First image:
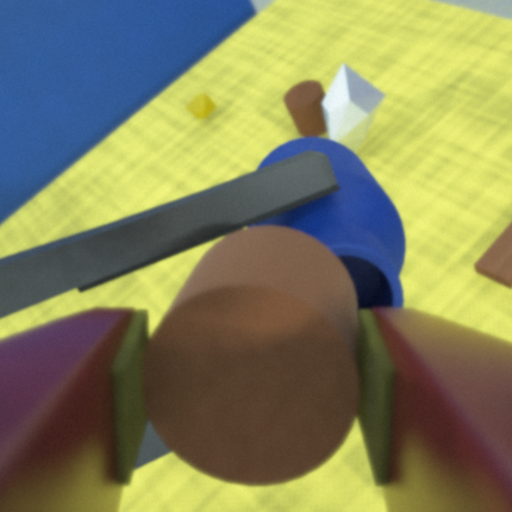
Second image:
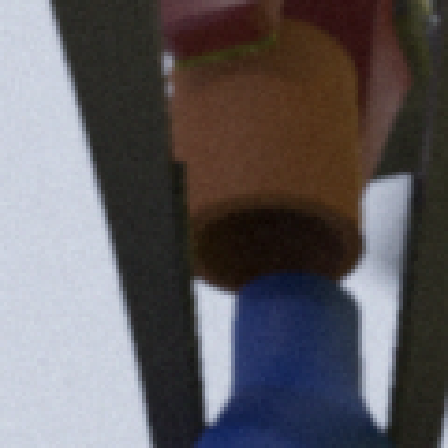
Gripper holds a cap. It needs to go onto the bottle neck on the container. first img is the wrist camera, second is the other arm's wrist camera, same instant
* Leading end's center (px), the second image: (270, 251)
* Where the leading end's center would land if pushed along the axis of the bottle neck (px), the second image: (270, 262)
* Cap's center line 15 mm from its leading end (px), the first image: (256, 358)
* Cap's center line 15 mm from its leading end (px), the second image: (265, 136)
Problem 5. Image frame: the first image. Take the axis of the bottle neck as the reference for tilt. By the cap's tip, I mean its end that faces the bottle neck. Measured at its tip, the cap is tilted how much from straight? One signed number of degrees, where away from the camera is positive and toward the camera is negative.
+2°
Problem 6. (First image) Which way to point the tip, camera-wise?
Toward the camera.
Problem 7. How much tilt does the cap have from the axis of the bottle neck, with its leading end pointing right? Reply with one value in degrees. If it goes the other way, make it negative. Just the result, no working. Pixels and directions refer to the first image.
7
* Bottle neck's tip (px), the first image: (343, 302)
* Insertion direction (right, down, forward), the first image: [0.00, -0.27, 0.96]
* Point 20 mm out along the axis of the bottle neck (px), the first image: (366, 372)
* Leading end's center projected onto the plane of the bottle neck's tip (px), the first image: (270, 303)
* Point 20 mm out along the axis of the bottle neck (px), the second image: (298, 179)
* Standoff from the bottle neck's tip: 1.5 mm
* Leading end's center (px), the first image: (270, 307)
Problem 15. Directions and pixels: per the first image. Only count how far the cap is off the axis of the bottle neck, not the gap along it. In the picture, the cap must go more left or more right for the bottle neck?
More right
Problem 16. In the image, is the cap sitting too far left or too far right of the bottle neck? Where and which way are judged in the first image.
Left
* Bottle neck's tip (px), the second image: (297, 312)
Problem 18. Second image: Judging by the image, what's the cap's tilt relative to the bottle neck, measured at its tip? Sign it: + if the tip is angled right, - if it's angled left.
3°
